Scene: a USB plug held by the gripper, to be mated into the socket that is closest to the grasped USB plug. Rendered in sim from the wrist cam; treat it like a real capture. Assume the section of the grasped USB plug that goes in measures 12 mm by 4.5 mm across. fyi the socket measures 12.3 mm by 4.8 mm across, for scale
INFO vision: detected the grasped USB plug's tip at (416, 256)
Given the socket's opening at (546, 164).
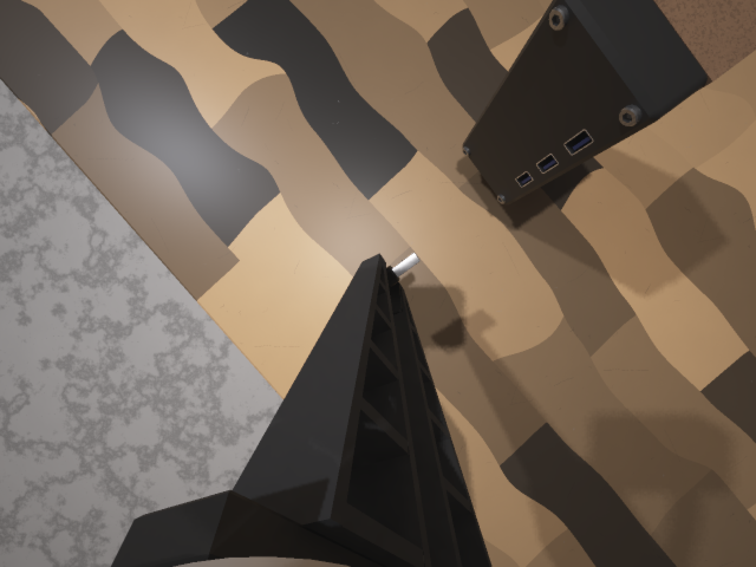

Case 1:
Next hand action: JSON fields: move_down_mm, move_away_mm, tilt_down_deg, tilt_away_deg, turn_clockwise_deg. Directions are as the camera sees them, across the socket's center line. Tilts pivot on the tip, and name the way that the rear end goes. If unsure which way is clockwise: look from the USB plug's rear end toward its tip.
{"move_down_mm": 1.6, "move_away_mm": -2.2, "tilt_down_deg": 0, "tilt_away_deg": -7, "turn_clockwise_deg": -2}
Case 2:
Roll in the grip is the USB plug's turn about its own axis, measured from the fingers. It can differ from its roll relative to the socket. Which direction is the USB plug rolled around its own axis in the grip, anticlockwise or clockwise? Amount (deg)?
Anticlockwise, 29 degrees
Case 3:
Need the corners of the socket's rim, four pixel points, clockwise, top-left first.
(536, 164), (551, 154), (558, 163), (542, 173)
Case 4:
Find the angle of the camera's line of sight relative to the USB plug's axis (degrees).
89 degrees
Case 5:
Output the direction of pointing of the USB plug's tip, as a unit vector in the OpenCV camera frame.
[0.80, -0.59, -0.12]
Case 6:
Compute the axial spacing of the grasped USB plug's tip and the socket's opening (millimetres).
67.8 mm
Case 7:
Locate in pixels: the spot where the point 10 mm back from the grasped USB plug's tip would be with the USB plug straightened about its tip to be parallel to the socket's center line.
(398, 269)
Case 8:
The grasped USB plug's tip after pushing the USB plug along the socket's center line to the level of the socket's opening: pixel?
(542, 163)
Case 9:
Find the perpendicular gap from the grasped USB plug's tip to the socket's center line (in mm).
2.8 mm
